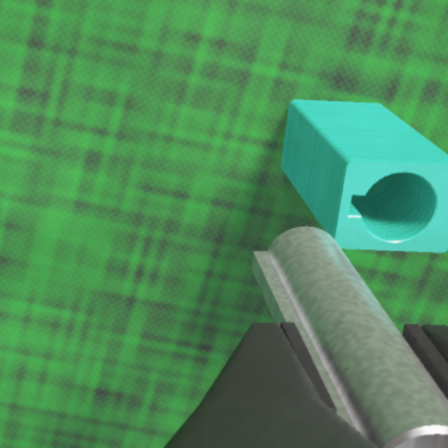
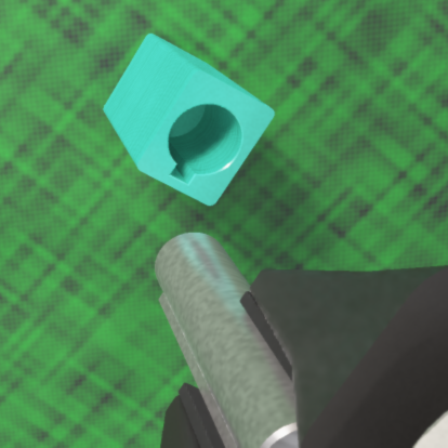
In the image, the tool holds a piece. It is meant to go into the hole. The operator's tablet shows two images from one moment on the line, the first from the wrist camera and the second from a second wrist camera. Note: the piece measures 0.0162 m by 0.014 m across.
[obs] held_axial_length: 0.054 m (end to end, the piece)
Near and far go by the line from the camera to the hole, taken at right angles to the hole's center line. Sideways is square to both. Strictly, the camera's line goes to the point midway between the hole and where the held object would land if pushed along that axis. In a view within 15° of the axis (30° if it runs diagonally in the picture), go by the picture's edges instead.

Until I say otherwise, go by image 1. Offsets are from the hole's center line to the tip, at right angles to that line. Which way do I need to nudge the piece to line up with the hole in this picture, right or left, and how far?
Right, 20 mm

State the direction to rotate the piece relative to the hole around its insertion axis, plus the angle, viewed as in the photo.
clockwise, 1.6°

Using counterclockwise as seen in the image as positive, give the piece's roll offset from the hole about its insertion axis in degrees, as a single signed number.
1.6

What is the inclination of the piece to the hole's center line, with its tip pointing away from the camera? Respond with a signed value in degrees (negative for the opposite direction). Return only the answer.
0.0

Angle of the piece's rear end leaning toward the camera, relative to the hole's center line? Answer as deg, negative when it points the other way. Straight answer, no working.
0.0

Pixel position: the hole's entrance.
(399, 207)

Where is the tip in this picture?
(301, 259)

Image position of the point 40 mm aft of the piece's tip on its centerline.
(384, 402)

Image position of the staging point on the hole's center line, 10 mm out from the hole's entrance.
(421, 230)

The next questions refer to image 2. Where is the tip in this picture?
(190, 263)

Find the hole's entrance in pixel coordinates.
(205, 140)

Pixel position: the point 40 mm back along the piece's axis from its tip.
(268, 397)

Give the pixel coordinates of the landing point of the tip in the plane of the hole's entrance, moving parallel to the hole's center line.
(176, 240)

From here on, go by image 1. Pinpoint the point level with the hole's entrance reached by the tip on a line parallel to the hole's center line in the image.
(286, 234)
